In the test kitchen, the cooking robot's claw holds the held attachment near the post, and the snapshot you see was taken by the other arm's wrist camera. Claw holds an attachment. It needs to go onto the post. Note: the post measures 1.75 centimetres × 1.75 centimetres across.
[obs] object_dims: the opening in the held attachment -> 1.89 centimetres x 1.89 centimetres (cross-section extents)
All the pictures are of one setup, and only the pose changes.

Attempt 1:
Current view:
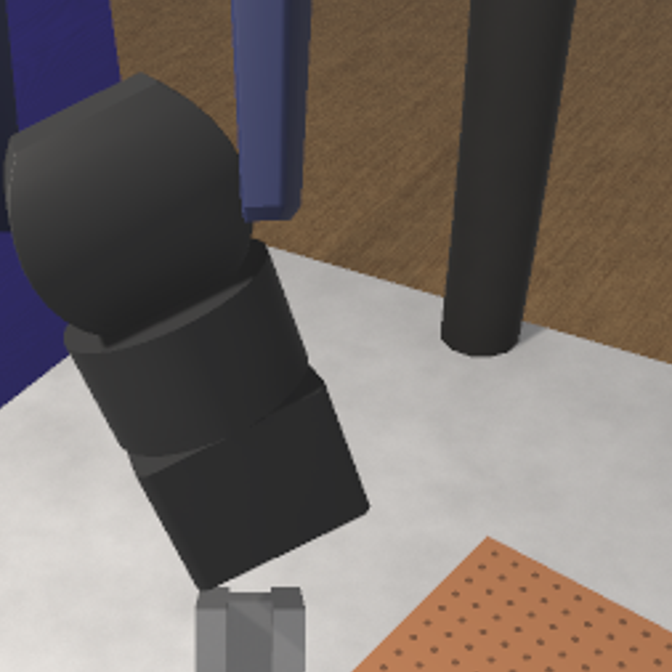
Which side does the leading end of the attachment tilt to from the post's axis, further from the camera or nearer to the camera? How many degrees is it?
further, 27 deg
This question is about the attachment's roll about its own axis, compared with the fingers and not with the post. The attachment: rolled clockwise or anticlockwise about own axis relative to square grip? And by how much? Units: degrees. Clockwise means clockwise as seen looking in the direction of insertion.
anticlockwise, 28 deg
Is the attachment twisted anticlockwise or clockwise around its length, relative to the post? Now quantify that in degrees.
anticlockwise, 10 deg
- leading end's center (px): (262, 508)
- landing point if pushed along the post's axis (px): (261, 605)

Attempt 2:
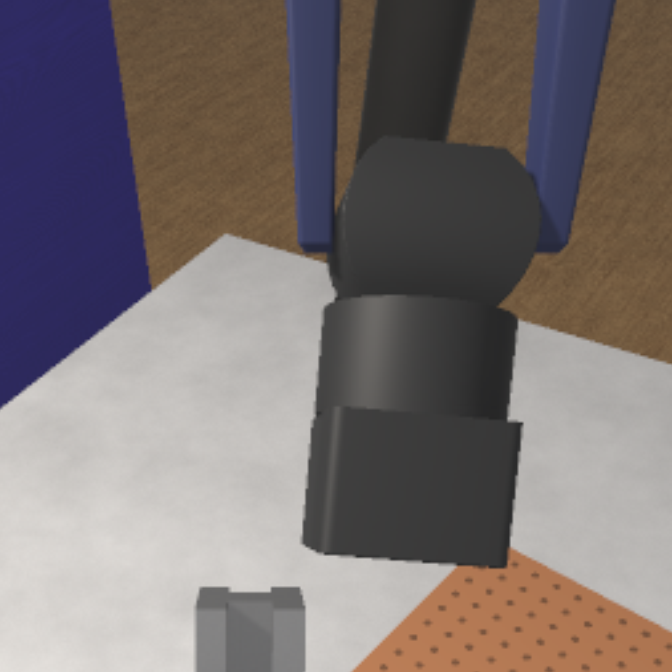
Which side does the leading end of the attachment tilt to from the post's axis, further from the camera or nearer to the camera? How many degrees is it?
nearer, 7 deg
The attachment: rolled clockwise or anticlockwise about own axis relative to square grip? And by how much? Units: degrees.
anticlockwise, 5 deg
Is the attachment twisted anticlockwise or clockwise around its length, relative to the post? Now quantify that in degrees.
anticlockwise, 2 deg
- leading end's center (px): (396, 555)
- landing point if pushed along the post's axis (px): (394, 604)

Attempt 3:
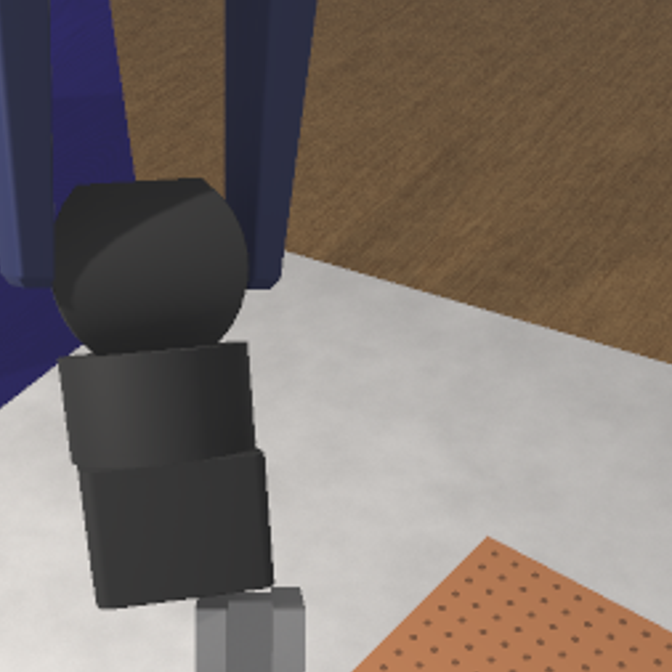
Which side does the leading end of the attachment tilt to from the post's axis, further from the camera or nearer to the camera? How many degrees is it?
further, 4 deg
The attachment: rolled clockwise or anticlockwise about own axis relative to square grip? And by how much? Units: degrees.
clockwise, 17 deg
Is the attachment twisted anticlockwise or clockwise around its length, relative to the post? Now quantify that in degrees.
anticlockwise, 11 deg
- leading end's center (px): (177, 577)
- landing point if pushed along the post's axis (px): (177, 594)

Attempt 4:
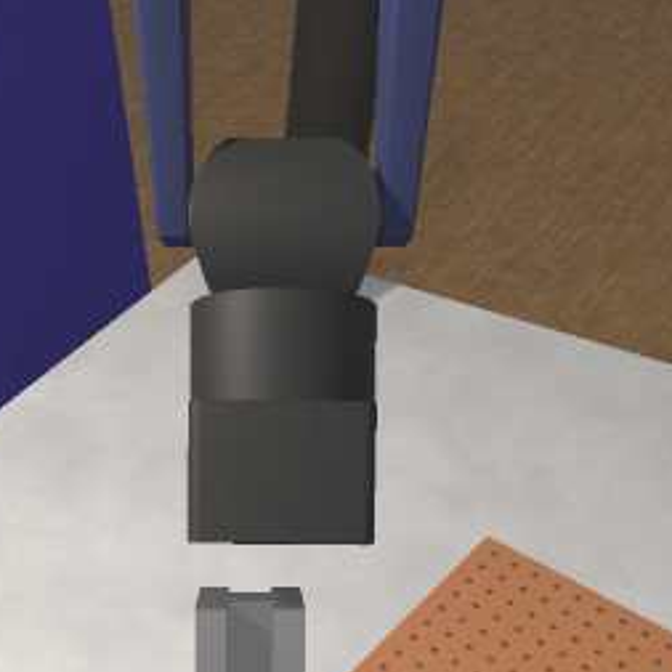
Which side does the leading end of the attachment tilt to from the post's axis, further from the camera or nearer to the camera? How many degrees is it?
nearer, 7 deg
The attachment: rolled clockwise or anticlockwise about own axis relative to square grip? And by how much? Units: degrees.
clockwise, 2 deg
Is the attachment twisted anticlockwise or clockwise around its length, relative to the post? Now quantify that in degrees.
clockwise, 2 deg
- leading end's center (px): (280, 541)
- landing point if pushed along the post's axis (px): (280, 598)

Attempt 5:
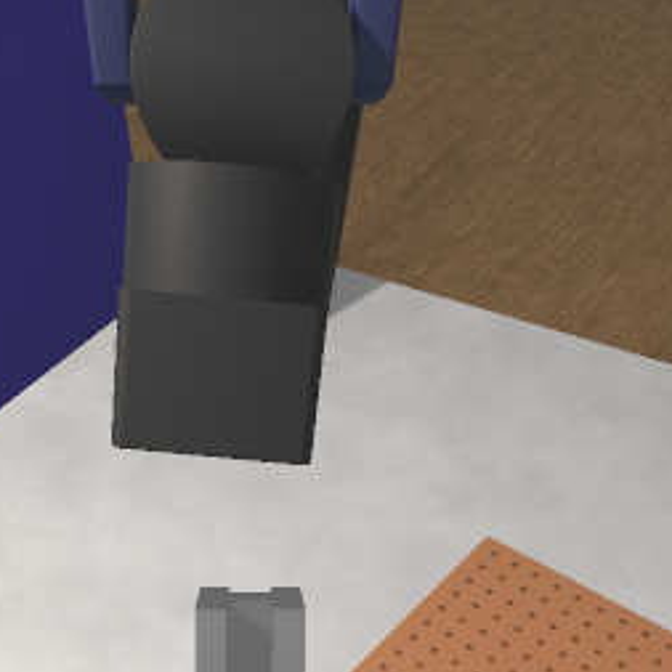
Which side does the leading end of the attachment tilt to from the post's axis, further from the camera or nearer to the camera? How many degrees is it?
further, 6 deg
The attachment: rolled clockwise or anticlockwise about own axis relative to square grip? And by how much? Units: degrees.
0 deg
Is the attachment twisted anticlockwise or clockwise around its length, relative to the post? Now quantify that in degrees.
0 deg
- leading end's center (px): (214, 441)
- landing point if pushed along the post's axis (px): (216, 608)

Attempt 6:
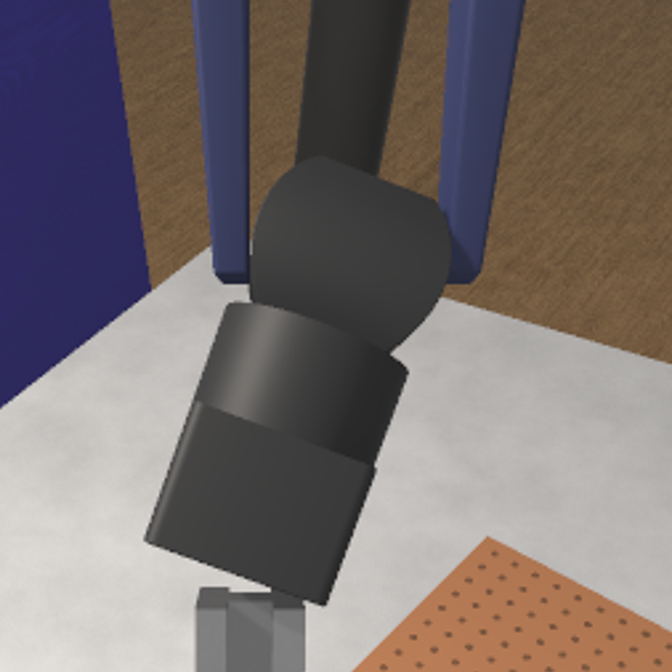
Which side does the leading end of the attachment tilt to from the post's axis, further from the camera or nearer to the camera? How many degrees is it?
nearer, 7 deg
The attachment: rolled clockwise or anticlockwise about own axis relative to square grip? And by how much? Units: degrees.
anticlockwise, 1 deg
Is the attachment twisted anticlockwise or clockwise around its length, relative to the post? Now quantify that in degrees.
0 deg
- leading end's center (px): (234, 568)
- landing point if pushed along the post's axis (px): (234, 607)

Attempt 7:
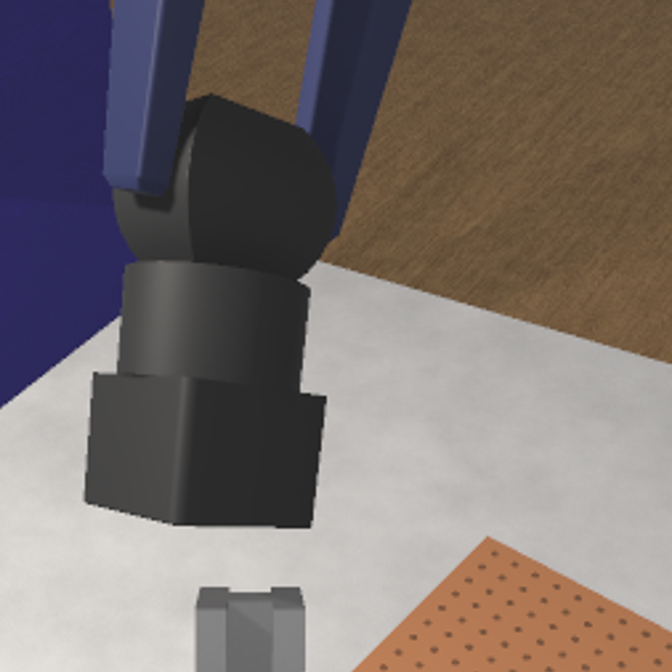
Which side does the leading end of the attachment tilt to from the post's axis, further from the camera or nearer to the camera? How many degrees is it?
nearer, 2 deg
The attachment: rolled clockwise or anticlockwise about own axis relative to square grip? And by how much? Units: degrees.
0 deg
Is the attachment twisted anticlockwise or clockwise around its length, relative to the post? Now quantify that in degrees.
anticlockwise, 39 deg
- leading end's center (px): (196, 515)
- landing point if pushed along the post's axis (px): (197, 596)

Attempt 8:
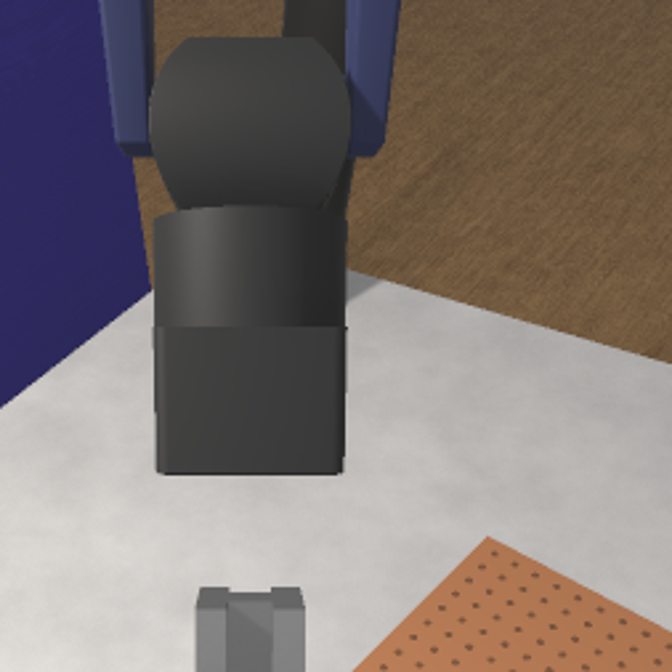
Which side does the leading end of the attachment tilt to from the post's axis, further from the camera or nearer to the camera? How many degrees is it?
0 deg
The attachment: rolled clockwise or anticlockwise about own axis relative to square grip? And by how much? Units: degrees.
0 deg
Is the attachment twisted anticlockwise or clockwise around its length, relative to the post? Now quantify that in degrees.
0 deg
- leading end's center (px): (250, 467)
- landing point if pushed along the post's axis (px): (250, 597)
